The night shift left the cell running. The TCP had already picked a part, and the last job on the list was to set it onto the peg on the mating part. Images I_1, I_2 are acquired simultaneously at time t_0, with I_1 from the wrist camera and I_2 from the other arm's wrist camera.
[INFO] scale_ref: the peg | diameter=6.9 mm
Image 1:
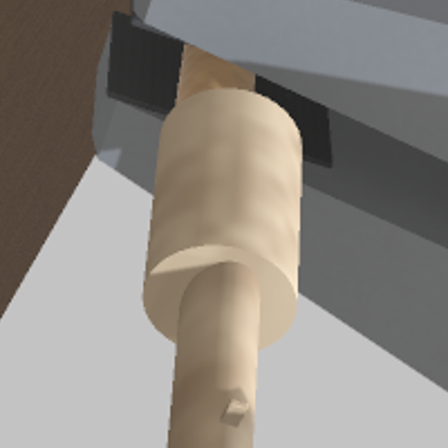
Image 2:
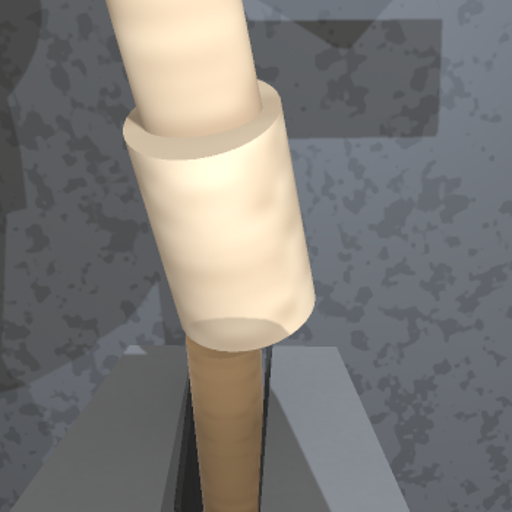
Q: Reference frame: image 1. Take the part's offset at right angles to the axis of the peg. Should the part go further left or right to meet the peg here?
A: left

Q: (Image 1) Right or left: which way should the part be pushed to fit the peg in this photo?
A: It should be pushed to the left.

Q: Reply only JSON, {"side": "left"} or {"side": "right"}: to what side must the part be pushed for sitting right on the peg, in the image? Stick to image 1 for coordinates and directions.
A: {"side": "left"}

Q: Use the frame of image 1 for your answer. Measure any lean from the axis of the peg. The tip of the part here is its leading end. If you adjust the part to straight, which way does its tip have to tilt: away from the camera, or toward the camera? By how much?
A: Away from the camera, 8.6 degrees

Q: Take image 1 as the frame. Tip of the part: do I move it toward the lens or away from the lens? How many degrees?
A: Away from the lens, 8.6°

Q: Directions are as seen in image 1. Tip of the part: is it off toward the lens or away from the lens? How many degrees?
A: Toward the lens, 8.6°

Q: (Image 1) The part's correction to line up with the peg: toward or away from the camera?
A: Away

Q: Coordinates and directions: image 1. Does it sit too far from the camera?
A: No.

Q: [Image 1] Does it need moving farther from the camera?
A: Yes.
